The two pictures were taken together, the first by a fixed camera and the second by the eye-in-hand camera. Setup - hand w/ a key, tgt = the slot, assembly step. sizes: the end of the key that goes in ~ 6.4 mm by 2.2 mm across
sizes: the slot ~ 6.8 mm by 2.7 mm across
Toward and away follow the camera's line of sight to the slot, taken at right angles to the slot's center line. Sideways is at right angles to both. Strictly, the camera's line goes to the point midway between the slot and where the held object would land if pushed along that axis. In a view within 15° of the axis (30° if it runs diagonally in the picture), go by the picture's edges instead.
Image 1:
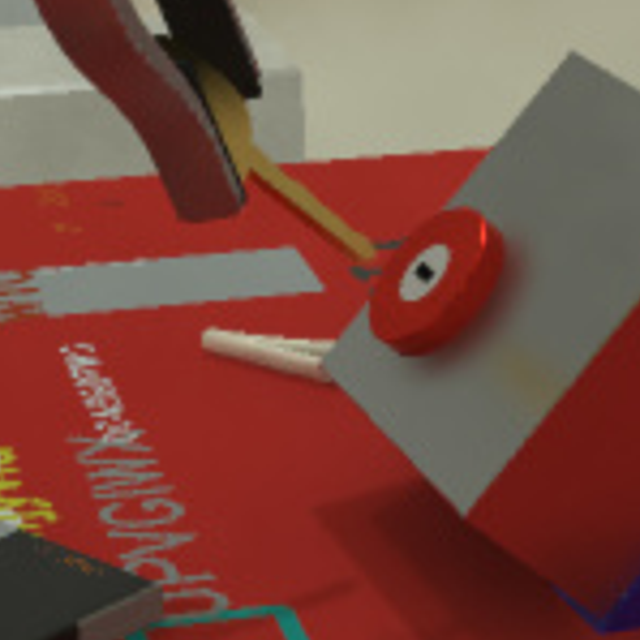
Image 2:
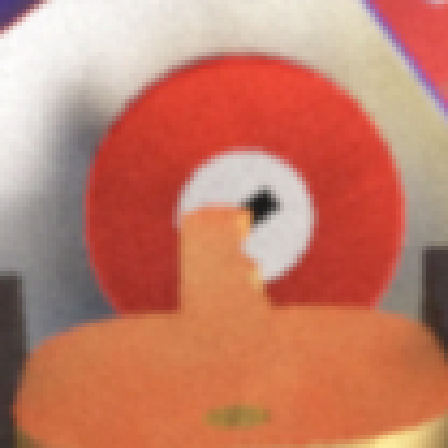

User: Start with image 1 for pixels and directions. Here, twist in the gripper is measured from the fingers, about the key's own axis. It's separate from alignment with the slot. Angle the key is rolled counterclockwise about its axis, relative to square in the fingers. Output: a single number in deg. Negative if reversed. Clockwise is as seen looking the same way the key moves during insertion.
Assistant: 0

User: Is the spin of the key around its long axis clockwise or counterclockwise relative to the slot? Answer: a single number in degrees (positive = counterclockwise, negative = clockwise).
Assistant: -33

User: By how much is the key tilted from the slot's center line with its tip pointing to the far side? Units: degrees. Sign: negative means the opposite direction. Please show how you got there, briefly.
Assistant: If it were straight, the key would be seen about 62° from end-on
It's seen about 61° from end-on
Its back end leans 62 - 61 = 1° to the near side, so its tip points to the far side
Answer: +1
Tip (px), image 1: [371, 257]
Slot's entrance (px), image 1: [424, 272]
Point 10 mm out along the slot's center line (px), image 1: [386, 243]
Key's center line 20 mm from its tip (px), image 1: [295, 197]
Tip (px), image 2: [217, 217]
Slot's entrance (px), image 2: [245, 217]
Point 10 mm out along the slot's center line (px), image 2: [251, 242]
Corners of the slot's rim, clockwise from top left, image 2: [207, 227], [266, 184], [283, 207], [224, 250]
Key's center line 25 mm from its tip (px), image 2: [225, 299]
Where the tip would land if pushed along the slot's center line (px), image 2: [212, 191]
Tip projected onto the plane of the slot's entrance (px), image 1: [413, 290]
